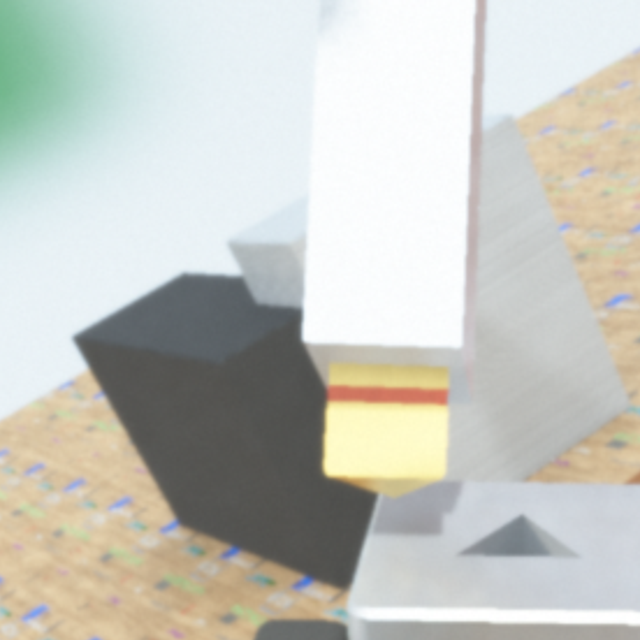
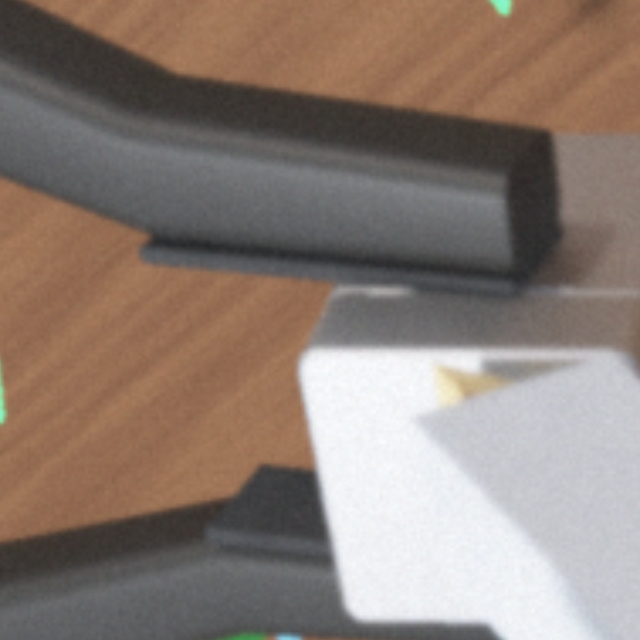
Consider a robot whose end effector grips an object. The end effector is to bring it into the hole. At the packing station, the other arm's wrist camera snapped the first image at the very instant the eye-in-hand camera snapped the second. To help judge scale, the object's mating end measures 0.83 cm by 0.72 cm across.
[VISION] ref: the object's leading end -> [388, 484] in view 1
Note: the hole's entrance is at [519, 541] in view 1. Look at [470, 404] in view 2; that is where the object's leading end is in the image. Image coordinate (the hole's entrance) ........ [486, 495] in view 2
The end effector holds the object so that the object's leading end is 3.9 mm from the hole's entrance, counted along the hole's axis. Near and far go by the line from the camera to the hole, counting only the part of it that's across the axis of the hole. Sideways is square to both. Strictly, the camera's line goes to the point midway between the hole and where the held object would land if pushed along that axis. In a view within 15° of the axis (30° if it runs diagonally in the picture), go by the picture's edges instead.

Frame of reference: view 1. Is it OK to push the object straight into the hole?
Not yet. Swing the object's tail end 3.3° left and 34.3° to the near side, pivoting on its tip. Shift the object 9 mm right and 2 mm to the near side. Then push it straight in.
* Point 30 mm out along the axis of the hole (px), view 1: [520, 101]
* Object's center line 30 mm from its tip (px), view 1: [405, 78]
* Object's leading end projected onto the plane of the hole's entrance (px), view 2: [480, 376]
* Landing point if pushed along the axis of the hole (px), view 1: [390, 535]
